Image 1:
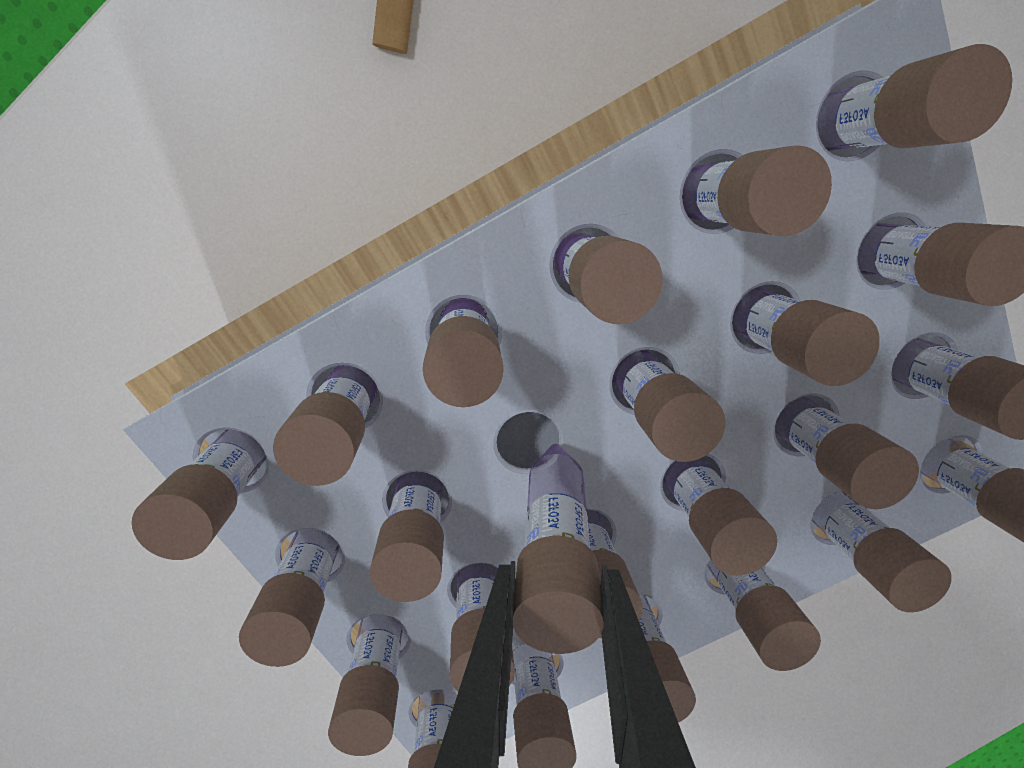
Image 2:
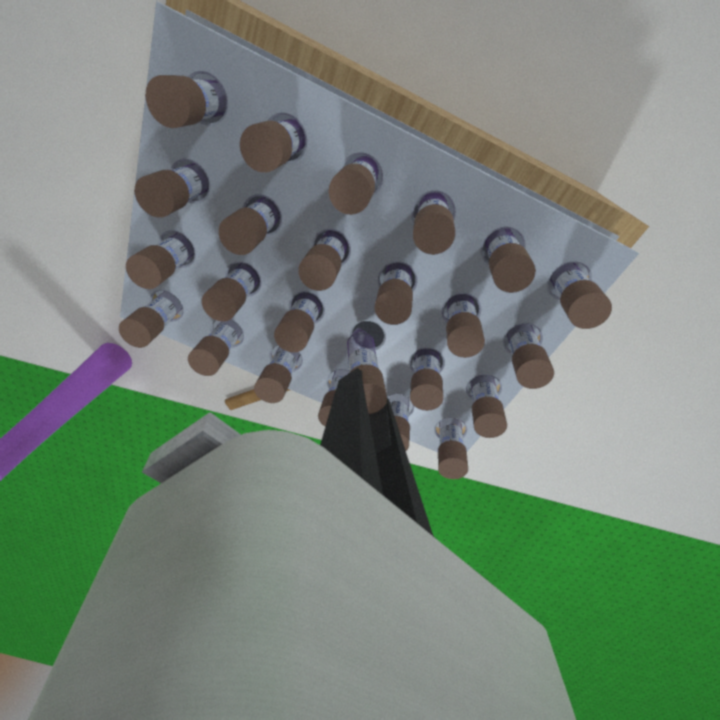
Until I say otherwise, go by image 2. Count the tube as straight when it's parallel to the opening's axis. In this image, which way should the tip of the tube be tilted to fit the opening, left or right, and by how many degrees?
Right, 11.7 degrees

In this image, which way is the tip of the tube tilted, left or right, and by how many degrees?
Left, 11.7 degrees

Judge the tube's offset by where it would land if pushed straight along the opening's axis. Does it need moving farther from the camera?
Yes.

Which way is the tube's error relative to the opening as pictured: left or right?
Left

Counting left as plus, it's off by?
5.2 mm

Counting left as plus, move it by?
-5.2 mm
